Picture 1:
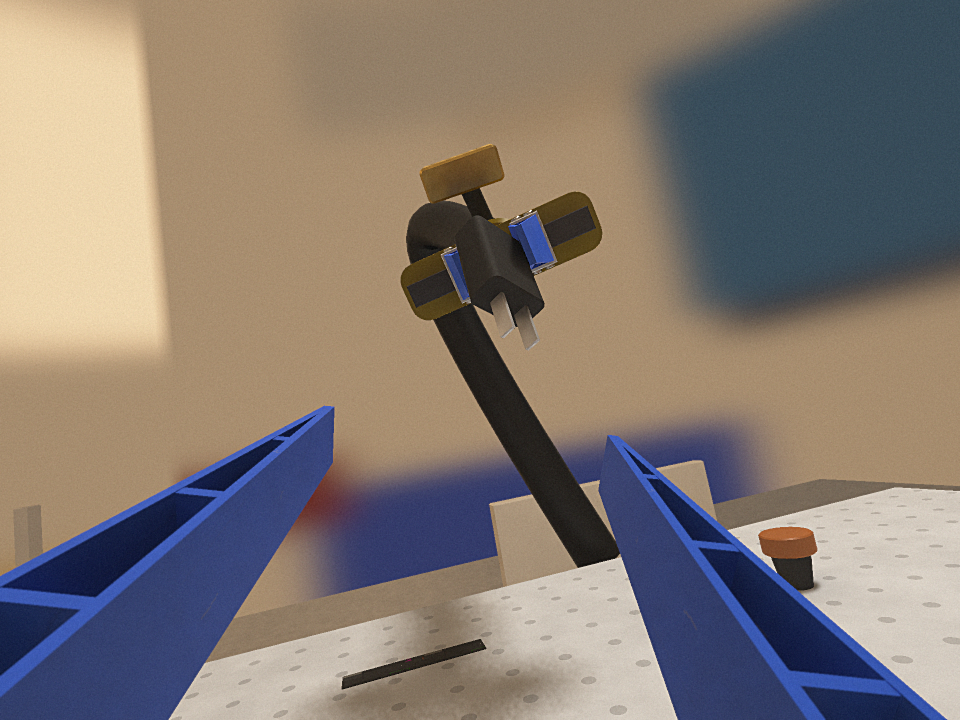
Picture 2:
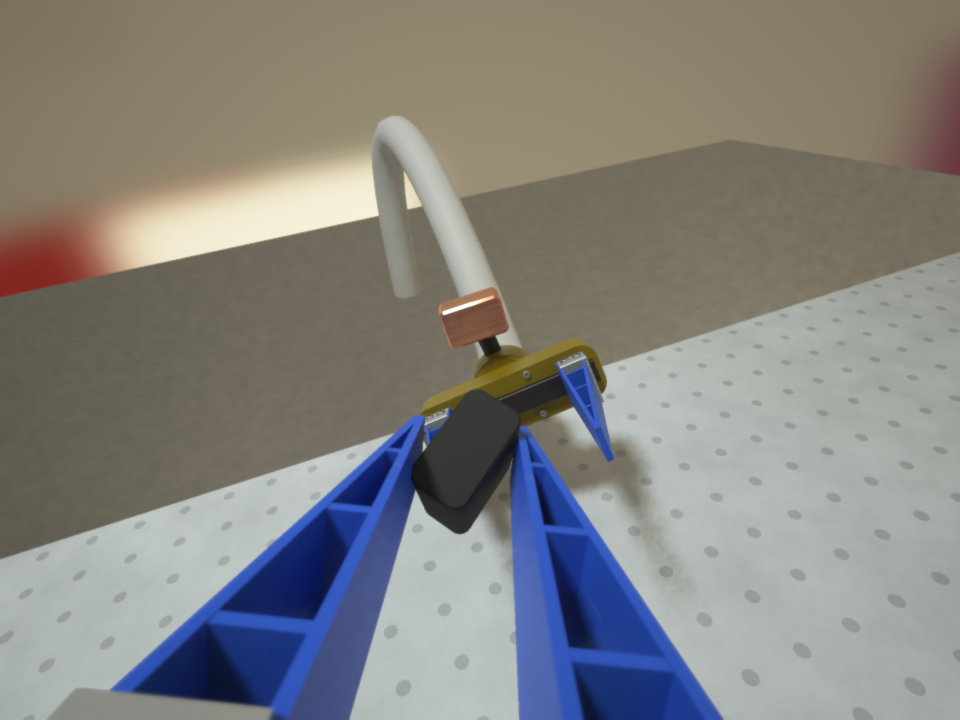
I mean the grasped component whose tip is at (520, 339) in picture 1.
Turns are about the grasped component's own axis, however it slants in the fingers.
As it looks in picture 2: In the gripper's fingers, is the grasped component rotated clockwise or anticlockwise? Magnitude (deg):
Clockwise, 28°

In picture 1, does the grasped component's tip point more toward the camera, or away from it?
Toward
